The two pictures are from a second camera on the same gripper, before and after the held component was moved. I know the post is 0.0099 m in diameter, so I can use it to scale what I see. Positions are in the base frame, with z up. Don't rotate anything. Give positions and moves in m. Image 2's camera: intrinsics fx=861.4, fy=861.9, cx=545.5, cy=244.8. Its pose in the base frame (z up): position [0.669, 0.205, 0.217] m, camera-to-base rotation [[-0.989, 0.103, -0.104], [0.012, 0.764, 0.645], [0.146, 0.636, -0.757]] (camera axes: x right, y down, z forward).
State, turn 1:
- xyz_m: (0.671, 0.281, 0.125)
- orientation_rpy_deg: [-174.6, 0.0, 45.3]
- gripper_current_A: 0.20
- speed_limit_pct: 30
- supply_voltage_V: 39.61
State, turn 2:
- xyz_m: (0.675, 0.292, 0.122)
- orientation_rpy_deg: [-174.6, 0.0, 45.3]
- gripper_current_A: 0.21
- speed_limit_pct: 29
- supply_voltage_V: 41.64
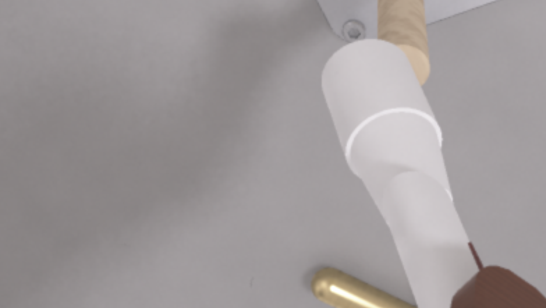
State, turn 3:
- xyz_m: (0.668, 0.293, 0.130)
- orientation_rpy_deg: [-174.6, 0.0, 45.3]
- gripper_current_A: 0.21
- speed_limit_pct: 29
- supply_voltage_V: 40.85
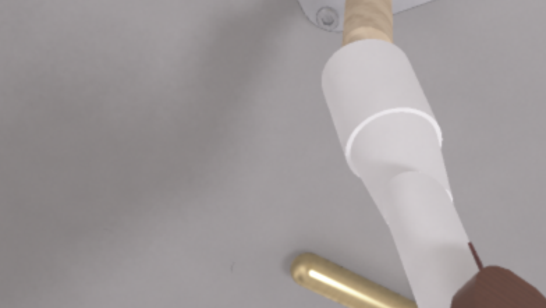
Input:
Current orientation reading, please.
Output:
[-174.6, 0.0, 45.3]
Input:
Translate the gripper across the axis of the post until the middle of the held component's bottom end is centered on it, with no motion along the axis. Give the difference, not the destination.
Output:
(0.000, 0.000, 0.000)
